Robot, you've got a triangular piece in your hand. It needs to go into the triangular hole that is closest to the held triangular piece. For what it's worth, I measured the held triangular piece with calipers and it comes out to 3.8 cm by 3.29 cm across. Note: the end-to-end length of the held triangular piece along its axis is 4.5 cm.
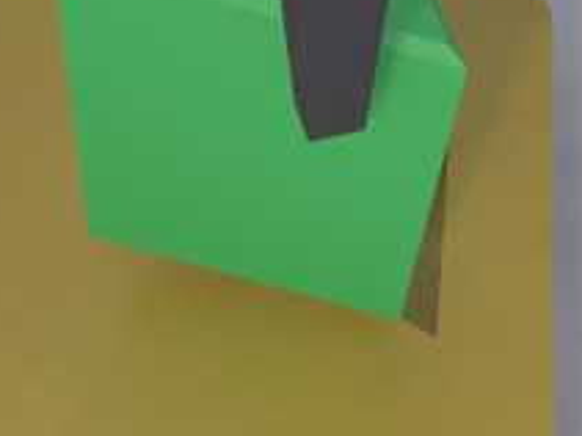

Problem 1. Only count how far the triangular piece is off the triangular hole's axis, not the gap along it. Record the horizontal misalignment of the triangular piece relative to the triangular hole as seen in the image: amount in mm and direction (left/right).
10.9 mm left
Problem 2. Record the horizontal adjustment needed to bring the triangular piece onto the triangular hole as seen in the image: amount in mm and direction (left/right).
10.9 mm right
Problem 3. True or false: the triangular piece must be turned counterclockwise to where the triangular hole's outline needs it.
False
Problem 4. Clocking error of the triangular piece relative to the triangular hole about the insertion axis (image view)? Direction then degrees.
CCW 20.6 deg
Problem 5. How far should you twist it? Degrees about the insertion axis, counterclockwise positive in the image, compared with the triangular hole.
-20.6
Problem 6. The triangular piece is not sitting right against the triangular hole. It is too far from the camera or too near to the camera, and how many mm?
Too near to the camera, by 2.8 mm.
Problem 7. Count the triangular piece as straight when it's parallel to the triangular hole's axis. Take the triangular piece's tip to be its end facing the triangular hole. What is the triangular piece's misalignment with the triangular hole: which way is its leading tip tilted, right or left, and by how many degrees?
Left, 7.4 degrees
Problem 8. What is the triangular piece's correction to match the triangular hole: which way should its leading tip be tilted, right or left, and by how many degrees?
Right, 7.4 degrees
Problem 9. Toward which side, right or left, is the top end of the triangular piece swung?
right
